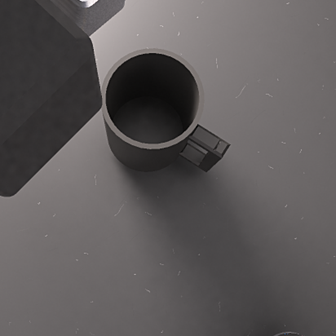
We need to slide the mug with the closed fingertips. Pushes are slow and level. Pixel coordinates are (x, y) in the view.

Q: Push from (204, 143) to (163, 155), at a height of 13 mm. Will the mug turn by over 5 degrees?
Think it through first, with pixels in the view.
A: In the view, it goes mostly left.
The center of mass is at (155, 123). Projected to the push's height, it's at (153, 132).
The push's line passes below the center of mass.
Pushing left, below the center of mass, turns it clockwise.
Answer: Yes.
